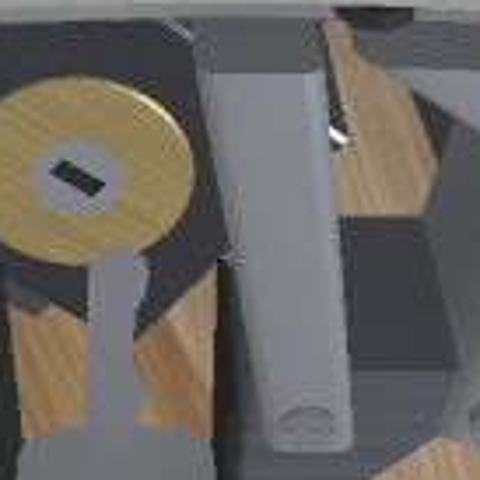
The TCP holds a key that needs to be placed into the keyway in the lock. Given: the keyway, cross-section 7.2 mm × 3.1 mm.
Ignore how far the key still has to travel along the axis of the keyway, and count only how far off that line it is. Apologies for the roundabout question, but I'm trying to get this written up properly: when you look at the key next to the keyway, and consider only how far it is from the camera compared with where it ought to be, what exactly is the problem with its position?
It's too close to the camera
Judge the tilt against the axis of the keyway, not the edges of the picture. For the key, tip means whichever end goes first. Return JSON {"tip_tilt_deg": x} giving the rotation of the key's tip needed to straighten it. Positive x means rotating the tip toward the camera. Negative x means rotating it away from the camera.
{"tip_tilt_deg": 2}
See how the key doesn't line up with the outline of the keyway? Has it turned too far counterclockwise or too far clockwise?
counterclockwise
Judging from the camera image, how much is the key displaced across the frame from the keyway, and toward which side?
5.5 mm toward the right
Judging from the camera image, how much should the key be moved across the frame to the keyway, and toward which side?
5.5 mm toward the left
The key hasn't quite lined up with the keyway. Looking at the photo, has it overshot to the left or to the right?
It has overshot to the right.
